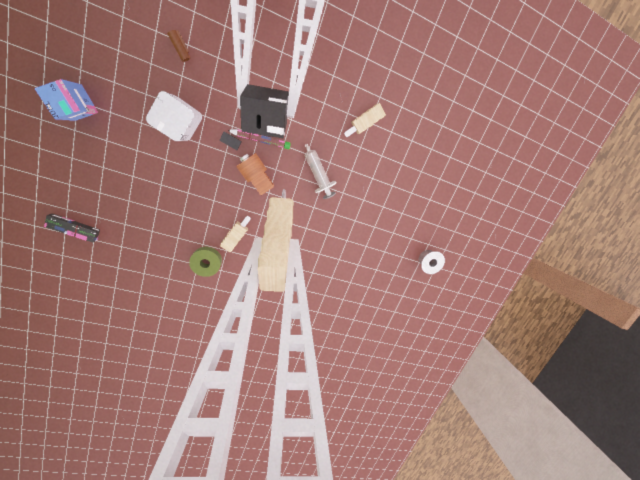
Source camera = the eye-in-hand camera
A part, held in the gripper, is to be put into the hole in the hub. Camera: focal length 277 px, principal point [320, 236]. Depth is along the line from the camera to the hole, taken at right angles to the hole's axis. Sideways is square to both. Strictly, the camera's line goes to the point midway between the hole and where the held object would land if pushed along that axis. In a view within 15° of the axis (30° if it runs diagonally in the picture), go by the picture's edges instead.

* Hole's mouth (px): [258, 121]
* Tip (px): [284, 192]
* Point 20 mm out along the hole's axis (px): [252, 137]
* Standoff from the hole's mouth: 2.61 cm
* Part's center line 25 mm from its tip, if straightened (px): [279, 219]

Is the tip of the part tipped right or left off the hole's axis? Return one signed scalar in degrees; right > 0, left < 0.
-1

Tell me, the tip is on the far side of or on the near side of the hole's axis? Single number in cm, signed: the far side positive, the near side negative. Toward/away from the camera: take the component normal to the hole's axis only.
2.59

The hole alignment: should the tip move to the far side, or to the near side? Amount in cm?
2.59 cm to the near side

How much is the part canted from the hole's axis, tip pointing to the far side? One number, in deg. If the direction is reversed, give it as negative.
0

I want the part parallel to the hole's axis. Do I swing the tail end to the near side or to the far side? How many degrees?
0°
